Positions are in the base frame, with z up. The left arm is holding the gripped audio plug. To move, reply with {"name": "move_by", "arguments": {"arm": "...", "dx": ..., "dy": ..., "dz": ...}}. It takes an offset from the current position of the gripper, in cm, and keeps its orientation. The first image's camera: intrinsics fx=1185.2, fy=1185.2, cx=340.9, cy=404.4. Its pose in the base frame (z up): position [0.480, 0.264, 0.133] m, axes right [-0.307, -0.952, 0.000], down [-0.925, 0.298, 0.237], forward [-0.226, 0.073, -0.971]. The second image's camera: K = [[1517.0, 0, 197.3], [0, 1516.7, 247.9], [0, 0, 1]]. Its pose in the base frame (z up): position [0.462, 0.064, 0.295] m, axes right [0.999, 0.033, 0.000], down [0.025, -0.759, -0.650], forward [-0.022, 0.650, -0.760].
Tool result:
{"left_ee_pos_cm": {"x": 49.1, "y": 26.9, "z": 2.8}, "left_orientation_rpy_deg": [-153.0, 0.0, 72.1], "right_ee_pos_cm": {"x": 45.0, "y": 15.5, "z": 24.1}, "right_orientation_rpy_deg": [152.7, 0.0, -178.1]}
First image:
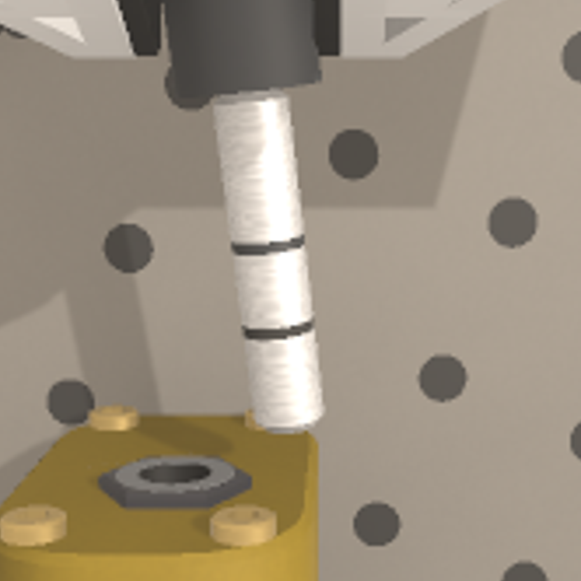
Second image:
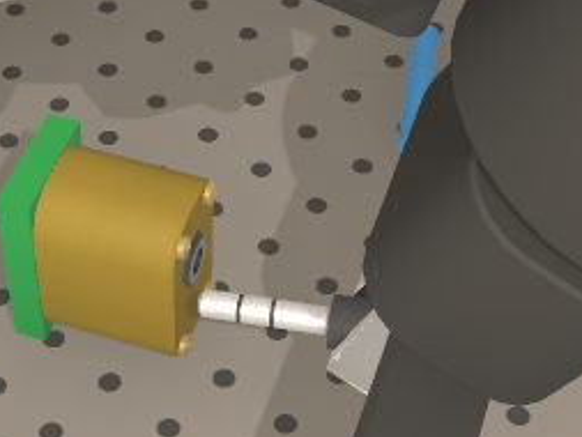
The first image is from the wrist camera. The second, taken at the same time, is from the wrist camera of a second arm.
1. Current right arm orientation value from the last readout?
[152.7, 0.0, -178.1]

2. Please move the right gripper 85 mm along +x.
{"name": "move_by", "arguments": {"arm": "right", "dx": 8.5, "dy": 0.0, "dz": 0.0}}
